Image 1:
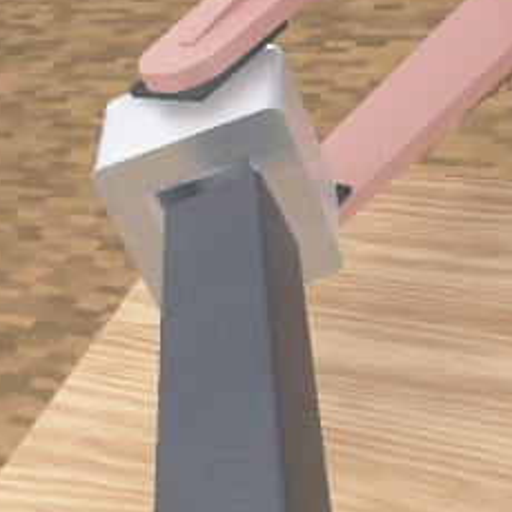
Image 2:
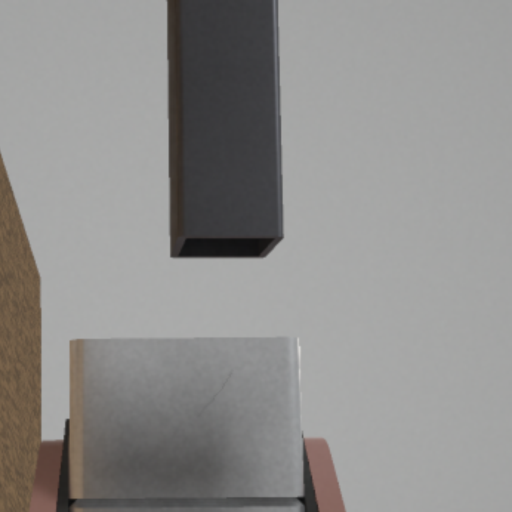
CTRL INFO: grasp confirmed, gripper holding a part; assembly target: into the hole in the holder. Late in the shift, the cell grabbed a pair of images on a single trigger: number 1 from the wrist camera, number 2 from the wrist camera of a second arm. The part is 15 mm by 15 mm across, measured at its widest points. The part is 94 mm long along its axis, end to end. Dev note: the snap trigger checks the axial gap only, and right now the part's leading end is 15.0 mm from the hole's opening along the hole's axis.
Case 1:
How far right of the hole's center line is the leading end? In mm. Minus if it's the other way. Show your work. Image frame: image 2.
Leading end at (224, 247), hole at (181, 353)
Gap along the axis ≈ 15.0 mm
Pushed straight in, it lands at (226, 348)
Its miss has a component of 45.3 px right
Scale that way ≈ 6.75 px/mm
Offset = 45.3 / 6.75 = 6.7 mm
So: 6.7

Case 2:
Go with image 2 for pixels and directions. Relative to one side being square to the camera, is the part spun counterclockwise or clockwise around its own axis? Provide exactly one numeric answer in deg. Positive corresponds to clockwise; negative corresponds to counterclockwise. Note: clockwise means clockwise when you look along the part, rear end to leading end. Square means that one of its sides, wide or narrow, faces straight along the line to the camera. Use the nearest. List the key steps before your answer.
Across its leading end, its midline runs from (173, 247) to (274, 248)
Square to the camera, that would run from (173, 249) to (275, 246)
So it's rolled about 9° counterclockwise
So: -9

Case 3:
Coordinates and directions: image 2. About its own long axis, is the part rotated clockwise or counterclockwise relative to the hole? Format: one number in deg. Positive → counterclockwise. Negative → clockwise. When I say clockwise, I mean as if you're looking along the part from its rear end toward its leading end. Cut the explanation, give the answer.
4

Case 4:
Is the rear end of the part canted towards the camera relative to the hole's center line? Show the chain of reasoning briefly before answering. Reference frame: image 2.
Leading end at (224, 247)
30 mm back along its center line: (220, 52)
If it were straight, that would be at (220, 56)
The difference has a component of 3.9 px towards the camera
At about 3.19 px/mm, that's 3.9 / 3.19 = 1.2 mm
Its rear end leans asin(1.2 / 30) = 2° that way, so its leading end points away from the camera
So: Yes

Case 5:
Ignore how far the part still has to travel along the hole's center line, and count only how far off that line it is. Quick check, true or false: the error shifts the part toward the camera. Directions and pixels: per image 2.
True

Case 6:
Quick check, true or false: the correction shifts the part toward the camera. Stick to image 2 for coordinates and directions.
False
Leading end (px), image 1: (232, 231)
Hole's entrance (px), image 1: (219, 222)
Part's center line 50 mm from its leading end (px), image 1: (243, 460)
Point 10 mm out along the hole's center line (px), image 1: (218, 257)
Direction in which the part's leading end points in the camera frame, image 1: [0.01, -0.63, 0.78]
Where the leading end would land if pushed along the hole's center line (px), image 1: (233, 178)
